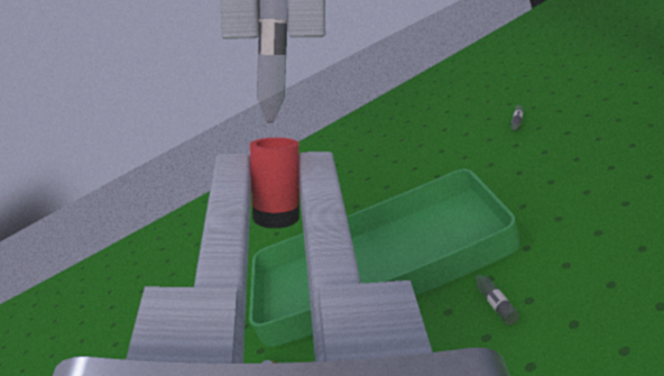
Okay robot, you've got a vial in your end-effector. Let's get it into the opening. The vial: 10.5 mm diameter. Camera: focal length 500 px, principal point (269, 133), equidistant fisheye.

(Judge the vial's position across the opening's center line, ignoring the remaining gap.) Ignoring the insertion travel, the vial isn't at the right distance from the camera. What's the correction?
Bring it closer to the camera.

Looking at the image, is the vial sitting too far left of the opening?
Yes

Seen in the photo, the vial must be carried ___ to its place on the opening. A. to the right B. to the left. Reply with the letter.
A

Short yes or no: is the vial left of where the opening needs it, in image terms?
Yes

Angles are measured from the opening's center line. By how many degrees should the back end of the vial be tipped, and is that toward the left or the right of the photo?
3.4°, toward the left.
